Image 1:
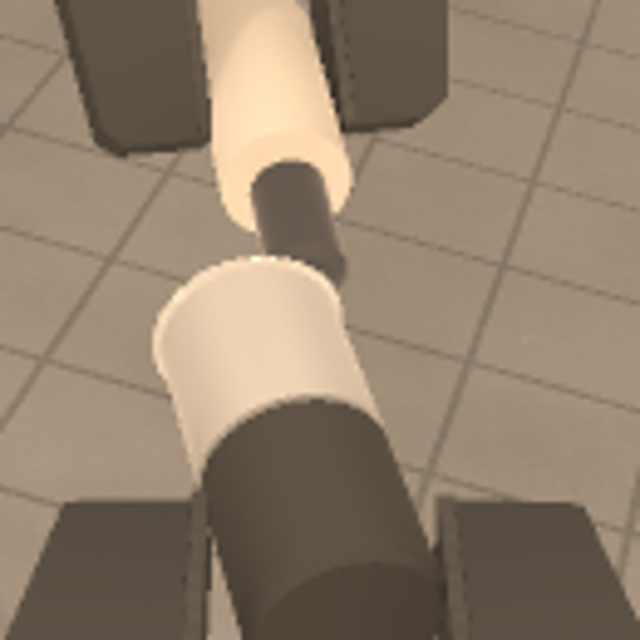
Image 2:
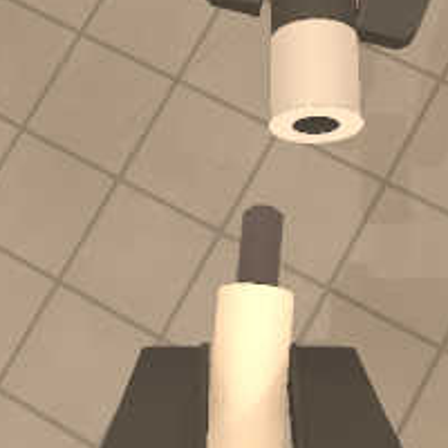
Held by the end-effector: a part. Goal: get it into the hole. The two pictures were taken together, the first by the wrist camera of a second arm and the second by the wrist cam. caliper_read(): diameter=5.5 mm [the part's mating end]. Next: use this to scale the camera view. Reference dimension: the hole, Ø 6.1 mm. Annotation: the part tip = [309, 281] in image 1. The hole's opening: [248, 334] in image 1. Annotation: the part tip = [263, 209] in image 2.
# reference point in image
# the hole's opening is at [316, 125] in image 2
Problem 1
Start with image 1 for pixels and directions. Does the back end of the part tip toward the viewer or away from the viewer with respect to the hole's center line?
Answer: Away
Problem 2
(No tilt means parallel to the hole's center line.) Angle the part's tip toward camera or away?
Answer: away
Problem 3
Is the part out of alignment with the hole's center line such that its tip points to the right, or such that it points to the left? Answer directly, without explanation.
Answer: Left
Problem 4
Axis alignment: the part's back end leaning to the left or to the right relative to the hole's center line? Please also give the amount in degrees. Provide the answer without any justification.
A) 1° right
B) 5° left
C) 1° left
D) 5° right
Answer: D
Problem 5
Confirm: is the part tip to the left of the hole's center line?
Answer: No
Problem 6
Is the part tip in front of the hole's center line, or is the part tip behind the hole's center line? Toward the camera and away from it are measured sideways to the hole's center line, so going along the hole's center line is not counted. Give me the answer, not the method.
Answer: Behind
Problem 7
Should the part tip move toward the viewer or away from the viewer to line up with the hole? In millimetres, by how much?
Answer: Toward, 6.4 mm
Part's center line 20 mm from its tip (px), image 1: [269, 112]
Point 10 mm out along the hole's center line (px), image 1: [215, 236]
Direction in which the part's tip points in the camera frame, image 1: [0.15, 0.61, -0.78]
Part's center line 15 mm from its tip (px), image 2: [253, 324]
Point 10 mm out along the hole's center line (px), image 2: [317, 200]
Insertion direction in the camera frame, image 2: [0.00, -0.96, 0.29]
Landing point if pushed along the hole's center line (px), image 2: [263, 138]
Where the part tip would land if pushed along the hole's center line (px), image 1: [346, 376]
